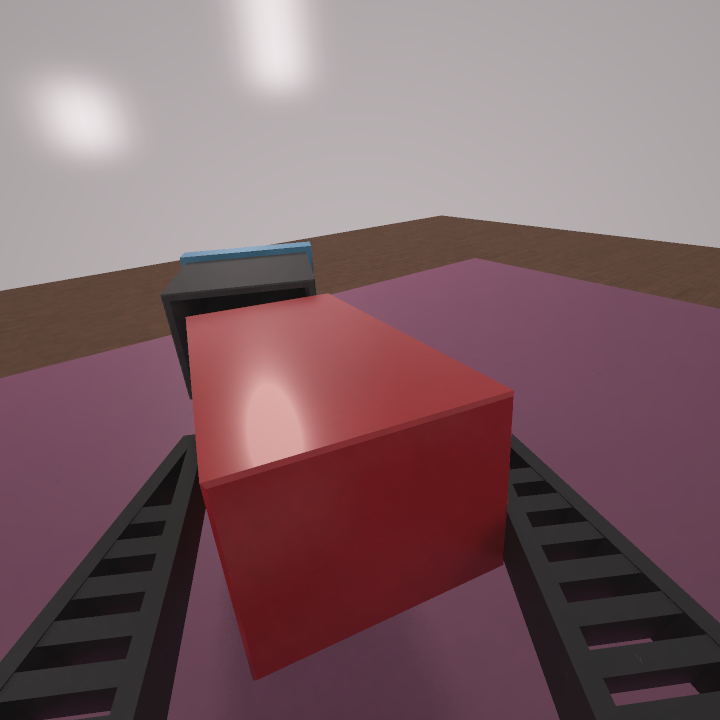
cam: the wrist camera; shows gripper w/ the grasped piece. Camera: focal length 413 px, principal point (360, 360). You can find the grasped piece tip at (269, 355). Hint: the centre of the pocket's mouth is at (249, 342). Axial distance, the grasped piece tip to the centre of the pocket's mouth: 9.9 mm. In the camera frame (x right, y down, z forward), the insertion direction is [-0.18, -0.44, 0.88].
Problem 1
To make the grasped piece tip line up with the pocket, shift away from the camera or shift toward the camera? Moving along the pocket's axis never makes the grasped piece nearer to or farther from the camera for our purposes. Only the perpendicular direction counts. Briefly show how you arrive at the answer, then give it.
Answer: Tip at (269, 355), pocket at (249, 342)
Gap along the axis ≈ 9.9 mm
Pushed straight in, it lands at (269, 339)
Its miss has a component of 4.3 px toward the camera
Scale that way ≈ 3.33 px/mm
Offset = 4.3 / 3.33 = 1.3 mm
Answer: Away
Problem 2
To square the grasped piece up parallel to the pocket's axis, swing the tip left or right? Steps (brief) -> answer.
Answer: Tip at (269, 355)
50 mm back along its center line: (334, 453)
If it were straight, that would be at (264, 497)
The difference has a component of 64.1 px right
At about 6.71 px/mm, that's 64.1 / 6.71 = 9.6 mm
Its back end leans asin(9.6 / 50) = 11° that way, so its tip points left
Answer: Right
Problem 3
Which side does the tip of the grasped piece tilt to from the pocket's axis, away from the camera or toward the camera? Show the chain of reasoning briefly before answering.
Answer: Tip at (269, 355)
50 mm back along its center line: (334, 453)
If it were straight, that would be at (264, 497)
The difference has a component of 39.0 px toward the camera
At about 5.29 px/mm, that's 39.0 / 5.29 = 7.4 mm
Its back end leans asin(7.4 / 50) = 9° that way, so its tip points away from the camera
Answer: Away
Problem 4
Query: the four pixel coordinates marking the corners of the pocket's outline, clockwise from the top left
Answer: (169, 301), (308, 287), (318, 377), (194, 393)
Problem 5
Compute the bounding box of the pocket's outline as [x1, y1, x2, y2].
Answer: [169, 287, 318, 393]
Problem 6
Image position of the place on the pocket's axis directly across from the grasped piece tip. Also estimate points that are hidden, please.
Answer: (247, 357)
